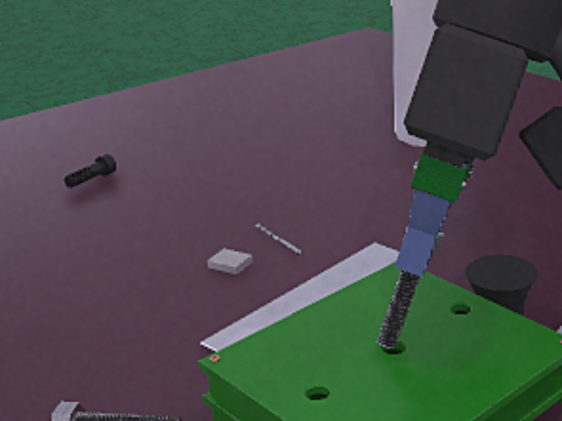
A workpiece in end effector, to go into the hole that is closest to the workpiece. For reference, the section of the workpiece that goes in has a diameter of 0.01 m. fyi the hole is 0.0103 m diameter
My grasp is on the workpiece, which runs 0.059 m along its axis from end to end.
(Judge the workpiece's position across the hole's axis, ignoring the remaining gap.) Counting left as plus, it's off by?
3.7 mm

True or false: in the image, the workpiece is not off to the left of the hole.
False

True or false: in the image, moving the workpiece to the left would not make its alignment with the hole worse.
False

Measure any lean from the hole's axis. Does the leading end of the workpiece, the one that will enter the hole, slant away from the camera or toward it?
toward

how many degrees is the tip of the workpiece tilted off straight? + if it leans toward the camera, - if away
+16.2°

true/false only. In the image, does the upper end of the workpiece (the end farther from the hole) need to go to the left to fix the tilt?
true

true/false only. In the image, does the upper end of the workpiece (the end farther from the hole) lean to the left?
false

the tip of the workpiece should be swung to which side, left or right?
right
